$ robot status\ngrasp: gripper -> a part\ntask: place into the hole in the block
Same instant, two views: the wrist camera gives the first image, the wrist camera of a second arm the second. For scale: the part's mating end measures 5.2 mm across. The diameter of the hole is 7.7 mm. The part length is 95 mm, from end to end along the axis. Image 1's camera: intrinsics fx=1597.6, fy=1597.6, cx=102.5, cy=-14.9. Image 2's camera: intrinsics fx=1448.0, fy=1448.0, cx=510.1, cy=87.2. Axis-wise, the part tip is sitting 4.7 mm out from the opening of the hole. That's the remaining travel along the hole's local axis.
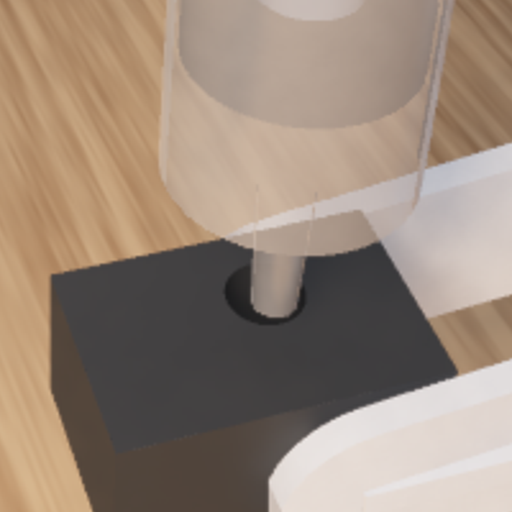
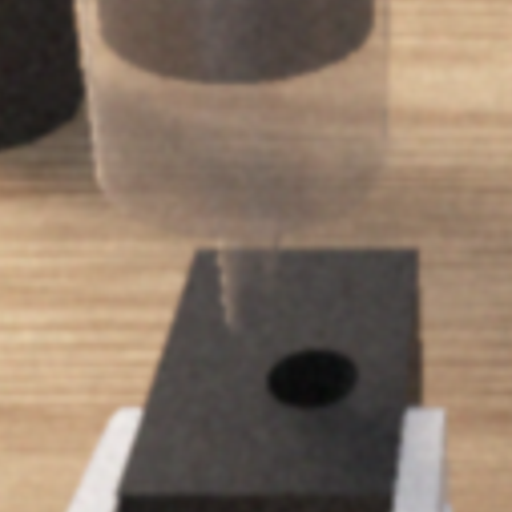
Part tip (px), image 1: (274, 300)
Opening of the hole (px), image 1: (265, 293)
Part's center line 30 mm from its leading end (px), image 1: (304, 29)
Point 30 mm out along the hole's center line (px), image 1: (295, 47)
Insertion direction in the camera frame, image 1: [-0.02, 0.80, 0.61]
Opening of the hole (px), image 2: (312, 377)
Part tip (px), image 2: (252, 321)
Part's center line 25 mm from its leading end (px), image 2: (240, 54)
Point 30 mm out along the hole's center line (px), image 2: (285, 56)
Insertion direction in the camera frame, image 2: [0.00, 0.88, 0.47]
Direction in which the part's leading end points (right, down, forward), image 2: [-0.05, 0.87, 0.49]
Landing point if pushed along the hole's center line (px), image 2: (257, 366)
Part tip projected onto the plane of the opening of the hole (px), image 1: (269, 335)
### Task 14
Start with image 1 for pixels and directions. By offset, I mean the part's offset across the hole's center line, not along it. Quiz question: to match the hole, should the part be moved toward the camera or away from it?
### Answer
Away from it
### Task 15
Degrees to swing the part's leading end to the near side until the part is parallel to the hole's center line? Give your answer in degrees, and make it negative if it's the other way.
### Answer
-3.1
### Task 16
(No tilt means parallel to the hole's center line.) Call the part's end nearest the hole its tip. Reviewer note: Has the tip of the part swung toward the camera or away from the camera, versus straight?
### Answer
The tip has swung 3.1° toward the camera.
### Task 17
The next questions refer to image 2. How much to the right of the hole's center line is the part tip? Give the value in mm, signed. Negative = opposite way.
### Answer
-4.4
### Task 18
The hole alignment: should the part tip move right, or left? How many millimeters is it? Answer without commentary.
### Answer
Right, 4.4 mm
